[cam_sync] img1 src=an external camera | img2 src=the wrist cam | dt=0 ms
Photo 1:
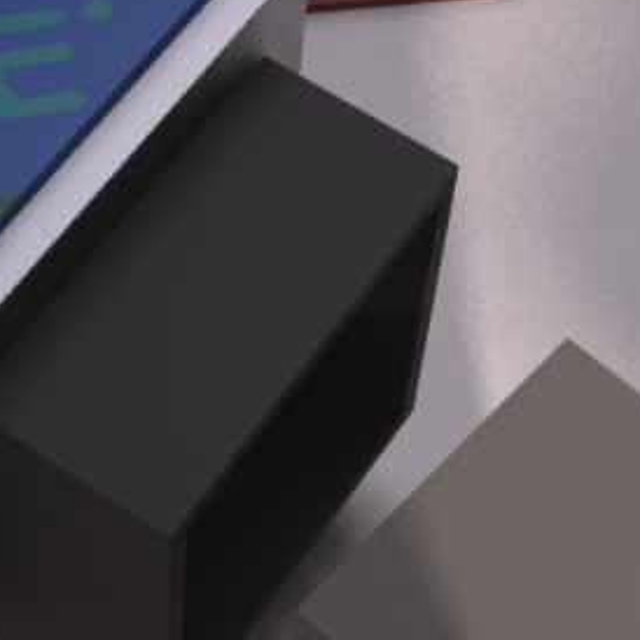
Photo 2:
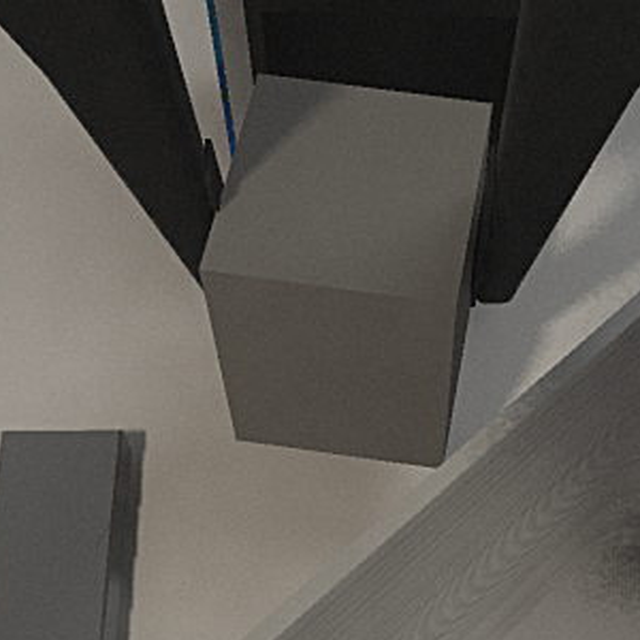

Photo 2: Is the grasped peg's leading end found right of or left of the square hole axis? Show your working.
Leading end at (375, 193), square hole at (390, 137)
Gap along the axis ≈ 13.7 mm
Pushed straight in, it lands at (377, 136)
Its miss has a component of 13.4 px left
Scale that way ≈ 5.74 px/mm
Offset = 13.4 / 5.74 = 2.3 mm
So: left
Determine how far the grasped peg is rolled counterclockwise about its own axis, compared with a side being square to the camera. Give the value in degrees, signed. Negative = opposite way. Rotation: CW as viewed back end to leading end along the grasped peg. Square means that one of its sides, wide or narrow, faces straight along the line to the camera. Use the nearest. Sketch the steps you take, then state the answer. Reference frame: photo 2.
Across its leading end, its midline runs from (270, 180) to (481, 208)
Square to the camera, that would run from (270, 160) to (477, 226)
So it's rolled about 12° counterclockwise
So: 12
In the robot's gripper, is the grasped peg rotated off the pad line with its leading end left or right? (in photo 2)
right
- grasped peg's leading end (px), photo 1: (417, 561)
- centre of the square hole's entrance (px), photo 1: (306, 466)
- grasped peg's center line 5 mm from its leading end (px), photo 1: (458, 596)
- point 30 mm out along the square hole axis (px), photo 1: (583, 638)
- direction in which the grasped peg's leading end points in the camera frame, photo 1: [-0.74, -0.56, 0.37]
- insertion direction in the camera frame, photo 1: [-0.83, -0.47, 0.30]
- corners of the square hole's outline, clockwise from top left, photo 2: (260, 11), (521, 18), (495, 238), (285, 233)
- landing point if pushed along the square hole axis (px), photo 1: (293, 483)
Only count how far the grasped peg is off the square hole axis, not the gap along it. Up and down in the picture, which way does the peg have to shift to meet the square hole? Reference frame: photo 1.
Up
